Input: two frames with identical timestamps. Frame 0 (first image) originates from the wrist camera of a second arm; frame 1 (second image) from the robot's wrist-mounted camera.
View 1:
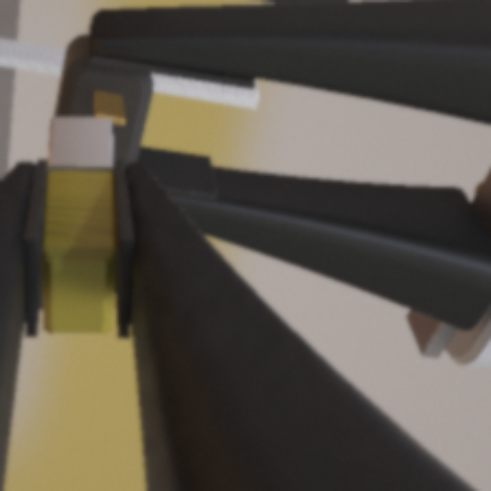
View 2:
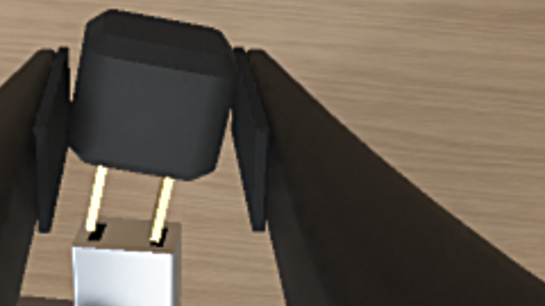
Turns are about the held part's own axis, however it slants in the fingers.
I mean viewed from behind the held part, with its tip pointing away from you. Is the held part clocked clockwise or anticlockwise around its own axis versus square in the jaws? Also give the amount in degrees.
anticlockwise, 0.7 deg

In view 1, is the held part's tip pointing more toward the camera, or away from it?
toward

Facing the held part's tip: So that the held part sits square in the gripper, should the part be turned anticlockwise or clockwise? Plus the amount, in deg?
anticlockwise, 0.7 deg
